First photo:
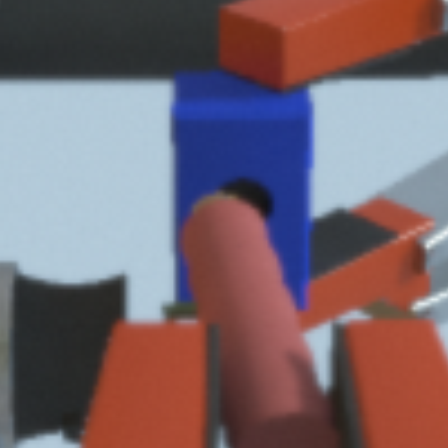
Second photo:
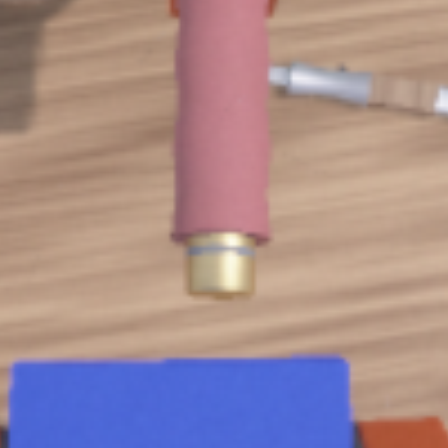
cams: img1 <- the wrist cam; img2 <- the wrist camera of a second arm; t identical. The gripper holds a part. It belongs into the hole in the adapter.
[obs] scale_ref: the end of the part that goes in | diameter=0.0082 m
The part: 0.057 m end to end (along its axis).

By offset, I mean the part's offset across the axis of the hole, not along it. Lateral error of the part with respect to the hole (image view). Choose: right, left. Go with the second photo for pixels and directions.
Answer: Right
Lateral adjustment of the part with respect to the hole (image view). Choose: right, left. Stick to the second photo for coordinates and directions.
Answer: Left
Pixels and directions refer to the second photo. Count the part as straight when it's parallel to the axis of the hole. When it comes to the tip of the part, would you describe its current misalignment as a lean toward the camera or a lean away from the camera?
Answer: Away
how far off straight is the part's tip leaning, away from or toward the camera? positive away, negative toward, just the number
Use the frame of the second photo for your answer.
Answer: +7°
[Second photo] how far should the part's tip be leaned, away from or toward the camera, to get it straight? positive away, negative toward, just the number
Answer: -7°
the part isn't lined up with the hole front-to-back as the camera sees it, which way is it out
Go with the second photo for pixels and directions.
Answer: back, away from the camera
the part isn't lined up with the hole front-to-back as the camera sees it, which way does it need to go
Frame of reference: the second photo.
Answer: forward, toward the camera
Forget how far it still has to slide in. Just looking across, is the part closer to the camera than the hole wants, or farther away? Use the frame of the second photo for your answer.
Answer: farther away
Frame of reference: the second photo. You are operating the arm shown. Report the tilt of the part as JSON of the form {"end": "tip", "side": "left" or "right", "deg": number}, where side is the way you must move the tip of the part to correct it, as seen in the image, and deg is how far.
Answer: {"end": "tip", "side": "right", "deg": 3}
